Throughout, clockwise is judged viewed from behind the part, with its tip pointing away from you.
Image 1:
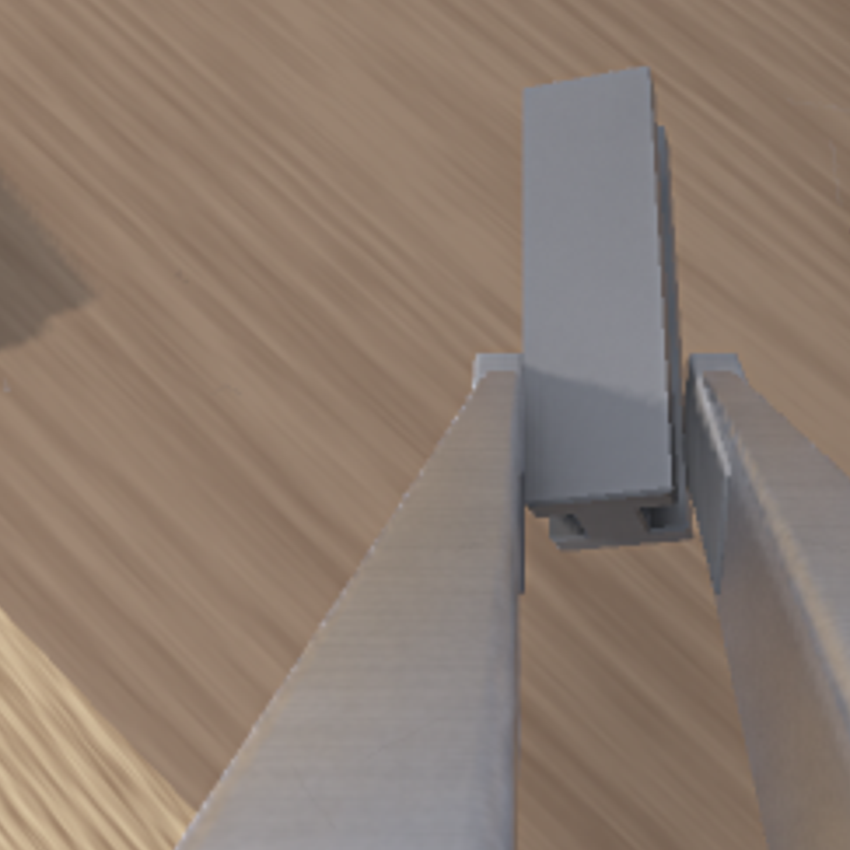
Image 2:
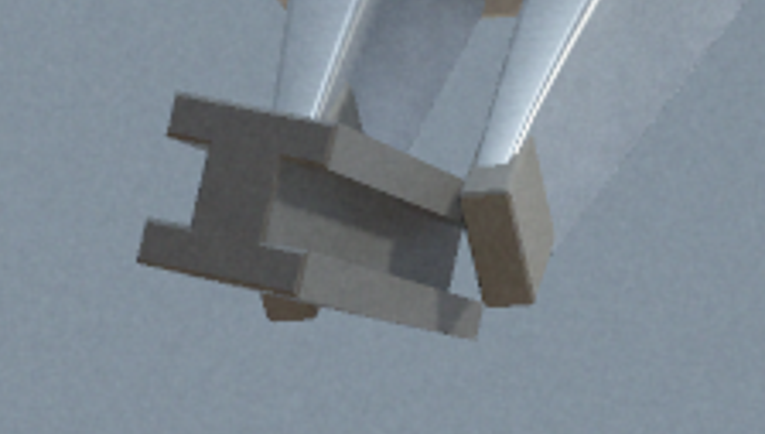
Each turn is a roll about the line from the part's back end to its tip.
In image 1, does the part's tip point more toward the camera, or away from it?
away
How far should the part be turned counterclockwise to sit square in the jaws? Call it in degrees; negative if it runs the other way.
-15
